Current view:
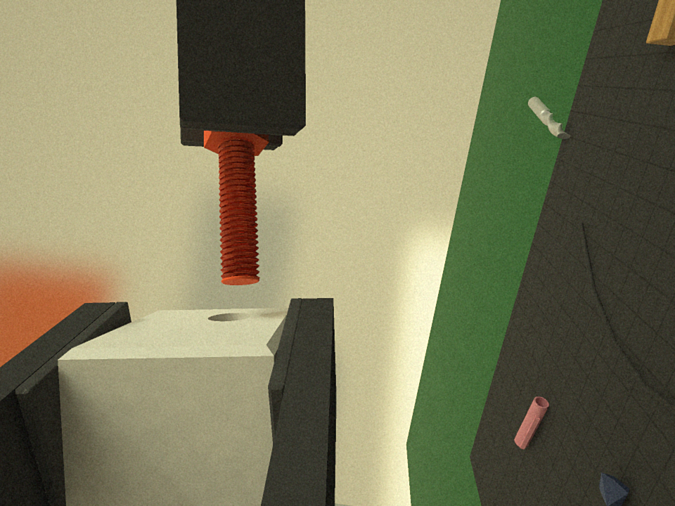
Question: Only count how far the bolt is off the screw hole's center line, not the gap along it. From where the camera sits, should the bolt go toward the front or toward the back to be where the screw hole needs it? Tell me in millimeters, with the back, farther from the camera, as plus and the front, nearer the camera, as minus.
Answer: +2.0 mm
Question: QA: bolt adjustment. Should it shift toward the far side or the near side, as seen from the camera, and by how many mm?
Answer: Far side, 2.0 mm
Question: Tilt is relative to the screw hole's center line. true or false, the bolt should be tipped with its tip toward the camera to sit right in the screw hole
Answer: false
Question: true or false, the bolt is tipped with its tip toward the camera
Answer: true
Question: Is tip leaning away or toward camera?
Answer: toward
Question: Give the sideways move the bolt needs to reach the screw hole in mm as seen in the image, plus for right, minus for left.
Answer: -2.4 mm
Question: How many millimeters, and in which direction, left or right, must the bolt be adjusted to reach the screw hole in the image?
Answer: 2.4 mm, left
